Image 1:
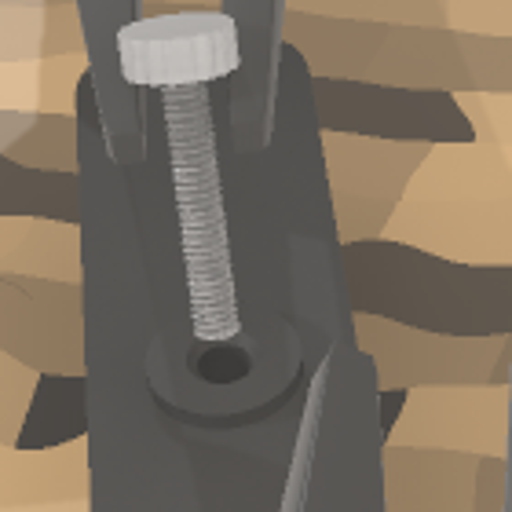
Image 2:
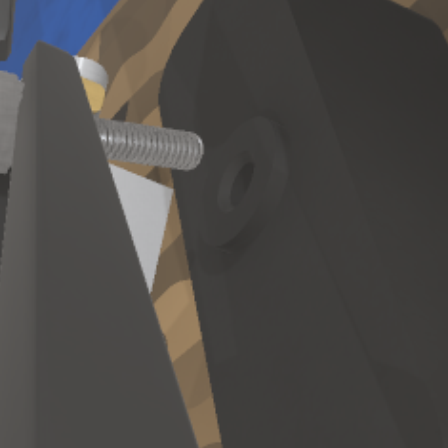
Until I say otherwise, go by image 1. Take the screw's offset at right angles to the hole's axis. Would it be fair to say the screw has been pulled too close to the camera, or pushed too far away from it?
pulled
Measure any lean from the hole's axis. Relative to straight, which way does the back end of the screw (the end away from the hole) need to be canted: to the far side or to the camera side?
Camera side
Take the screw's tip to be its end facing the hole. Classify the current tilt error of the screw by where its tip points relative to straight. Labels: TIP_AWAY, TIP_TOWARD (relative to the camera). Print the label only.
TIP_TOWARD
